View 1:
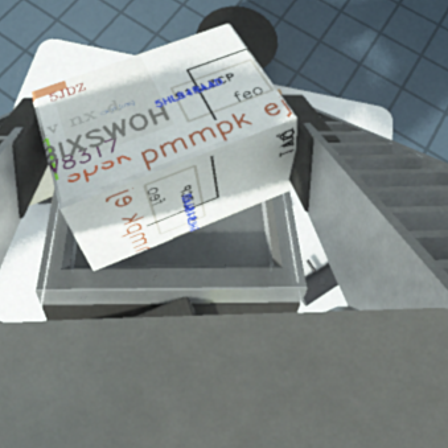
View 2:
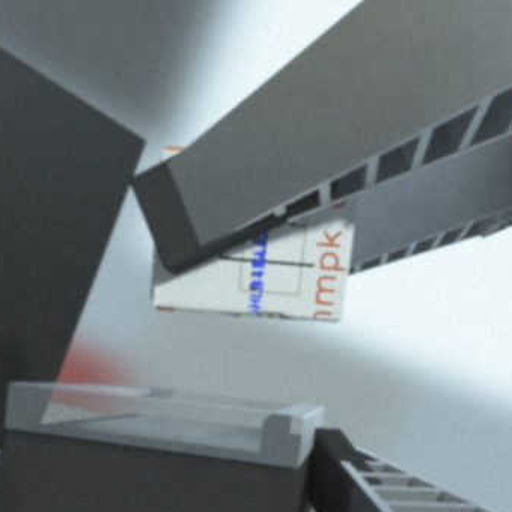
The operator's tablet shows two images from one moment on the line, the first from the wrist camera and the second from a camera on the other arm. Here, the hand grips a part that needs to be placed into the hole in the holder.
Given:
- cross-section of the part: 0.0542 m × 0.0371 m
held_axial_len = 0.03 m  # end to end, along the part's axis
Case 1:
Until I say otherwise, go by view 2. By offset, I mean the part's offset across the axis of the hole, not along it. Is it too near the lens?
Yes

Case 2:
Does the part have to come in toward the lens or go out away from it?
out

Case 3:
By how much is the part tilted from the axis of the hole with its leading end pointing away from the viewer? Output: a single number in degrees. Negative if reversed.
8

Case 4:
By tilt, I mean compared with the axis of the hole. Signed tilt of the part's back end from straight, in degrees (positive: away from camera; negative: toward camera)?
-8°

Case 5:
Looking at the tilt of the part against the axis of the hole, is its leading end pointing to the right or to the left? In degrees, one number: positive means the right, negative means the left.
1

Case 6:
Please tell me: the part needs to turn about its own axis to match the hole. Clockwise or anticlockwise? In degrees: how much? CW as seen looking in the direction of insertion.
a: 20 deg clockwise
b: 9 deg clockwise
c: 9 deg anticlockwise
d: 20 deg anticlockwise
a

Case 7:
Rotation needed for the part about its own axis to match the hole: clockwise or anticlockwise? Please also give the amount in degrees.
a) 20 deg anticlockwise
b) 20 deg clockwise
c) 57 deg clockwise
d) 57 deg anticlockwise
b

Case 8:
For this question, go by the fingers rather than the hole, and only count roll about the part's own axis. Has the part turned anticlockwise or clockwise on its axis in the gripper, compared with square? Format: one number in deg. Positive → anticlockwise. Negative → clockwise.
19

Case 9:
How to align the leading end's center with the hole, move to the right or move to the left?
Left

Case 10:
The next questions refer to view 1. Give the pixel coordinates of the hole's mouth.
[172, 199]

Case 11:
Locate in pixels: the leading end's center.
[173, 174]

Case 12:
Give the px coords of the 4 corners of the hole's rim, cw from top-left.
[85, 147], [258, 147], [274, 260], [69, 262]

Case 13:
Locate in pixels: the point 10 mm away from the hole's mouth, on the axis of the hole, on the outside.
[172, 180]

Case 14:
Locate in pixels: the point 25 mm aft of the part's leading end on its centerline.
[158, 114]

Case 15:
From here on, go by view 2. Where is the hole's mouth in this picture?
[196, 396]

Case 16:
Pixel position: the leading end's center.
[230, 309]

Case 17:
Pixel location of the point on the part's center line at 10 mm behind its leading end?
[233, 266]

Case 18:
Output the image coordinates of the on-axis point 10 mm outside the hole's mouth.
[201, 355]

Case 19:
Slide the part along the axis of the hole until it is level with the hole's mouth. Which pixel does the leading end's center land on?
[220, 399]

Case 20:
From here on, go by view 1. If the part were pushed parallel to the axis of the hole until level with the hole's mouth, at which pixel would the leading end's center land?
[173, 216]
